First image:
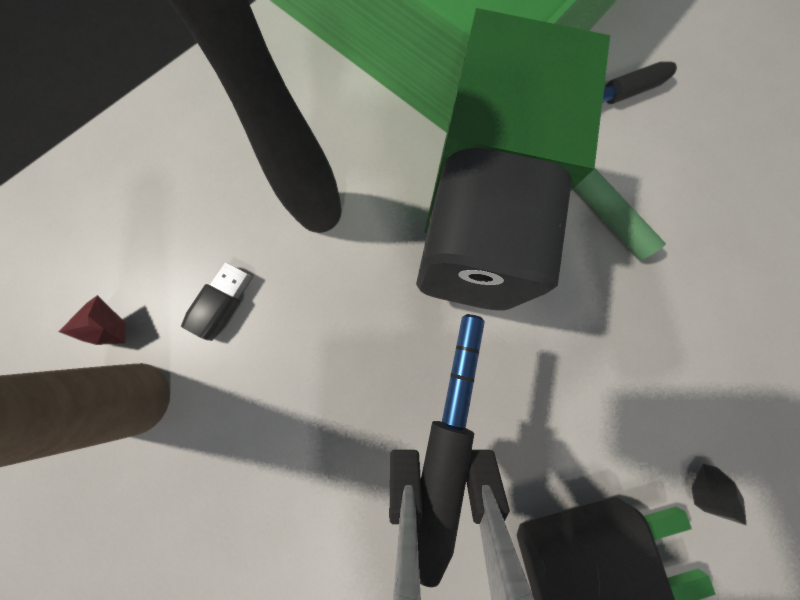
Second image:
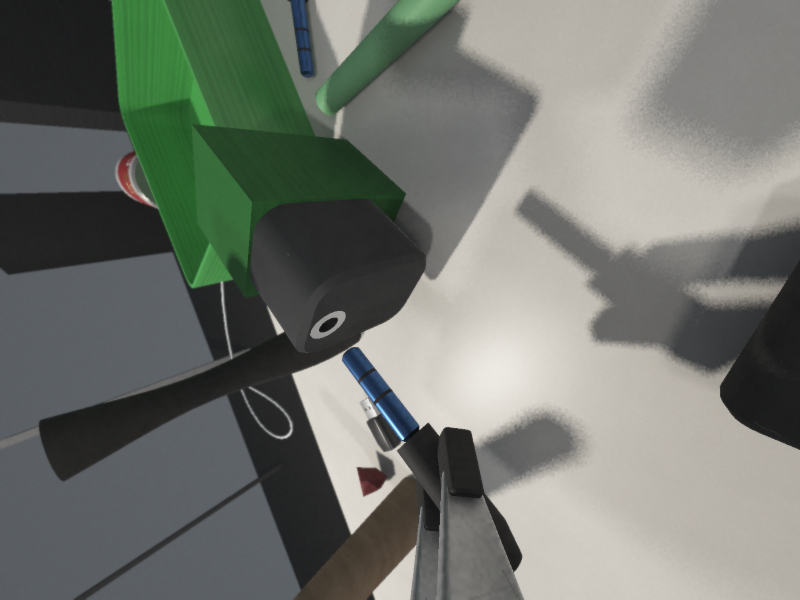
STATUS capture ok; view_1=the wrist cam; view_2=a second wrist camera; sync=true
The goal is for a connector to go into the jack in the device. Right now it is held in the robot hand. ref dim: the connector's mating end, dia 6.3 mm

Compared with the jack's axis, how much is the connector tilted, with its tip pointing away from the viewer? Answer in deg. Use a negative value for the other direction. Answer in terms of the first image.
-1
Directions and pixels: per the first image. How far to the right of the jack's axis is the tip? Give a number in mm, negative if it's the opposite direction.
0
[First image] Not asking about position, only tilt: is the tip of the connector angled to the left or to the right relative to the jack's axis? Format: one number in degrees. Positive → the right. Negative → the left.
0
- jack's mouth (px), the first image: (480, 277)
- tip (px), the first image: (473, 316)
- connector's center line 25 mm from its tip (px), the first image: (456, 407)
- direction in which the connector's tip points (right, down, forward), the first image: [0.22, -0.96, 0.17]
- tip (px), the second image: (348, 351)
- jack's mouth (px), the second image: (328, 324)
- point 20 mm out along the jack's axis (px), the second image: (365, 374)
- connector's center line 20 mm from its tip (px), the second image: (389, 405)
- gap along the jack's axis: 11 mm
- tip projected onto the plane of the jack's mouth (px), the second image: (328, 324)
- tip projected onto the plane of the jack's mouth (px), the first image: (480, 277)
